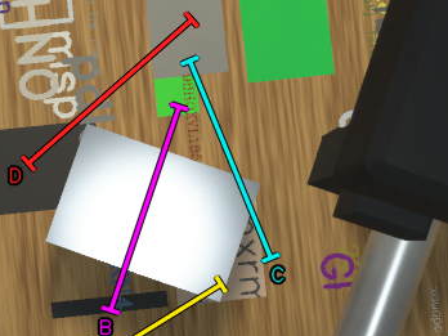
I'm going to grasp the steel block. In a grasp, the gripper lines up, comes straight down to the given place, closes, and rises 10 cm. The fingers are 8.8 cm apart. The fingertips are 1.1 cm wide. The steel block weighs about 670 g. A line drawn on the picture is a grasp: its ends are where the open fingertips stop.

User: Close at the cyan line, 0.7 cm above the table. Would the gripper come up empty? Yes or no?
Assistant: Yes
